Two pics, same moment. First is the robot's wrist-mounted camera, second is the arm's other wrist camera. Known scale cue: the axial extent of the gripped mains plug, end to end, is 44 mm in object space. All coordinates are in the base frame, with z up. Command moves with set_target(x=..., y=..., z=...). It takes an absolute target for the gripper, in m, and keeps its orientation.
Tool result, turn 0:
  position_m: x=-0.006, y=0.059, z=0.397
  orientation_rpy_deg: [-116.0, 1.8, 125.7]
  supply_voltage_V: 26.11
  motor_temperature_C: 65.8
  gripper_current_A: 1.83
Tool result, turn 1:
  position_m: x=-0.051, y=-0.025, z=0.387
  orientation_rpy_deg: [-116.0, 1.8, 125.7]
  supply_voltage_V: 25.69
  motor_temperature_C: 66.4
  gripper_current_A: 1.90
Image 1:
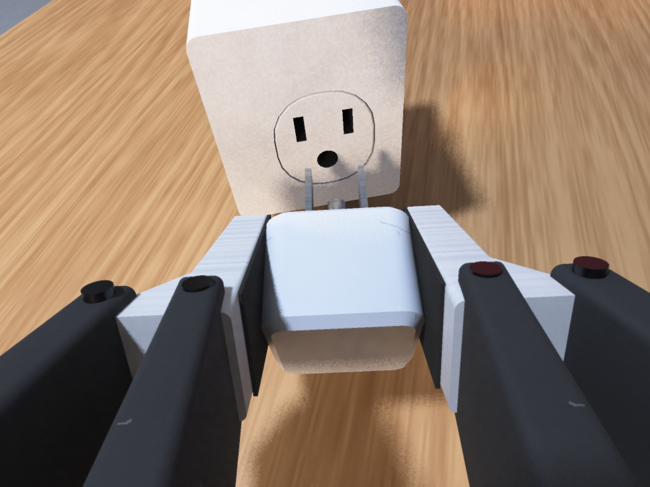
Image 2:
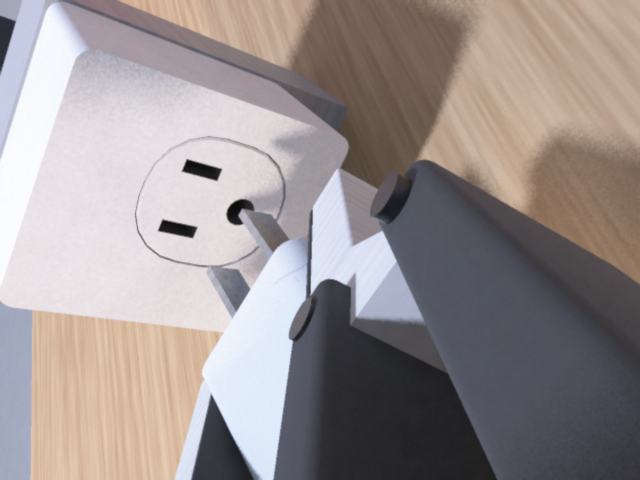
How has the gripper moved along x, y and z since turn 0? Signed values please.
x=-0.045, y=-0.084, z=-0.010

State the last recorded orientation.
[-116.0, 1.8, 125.7]
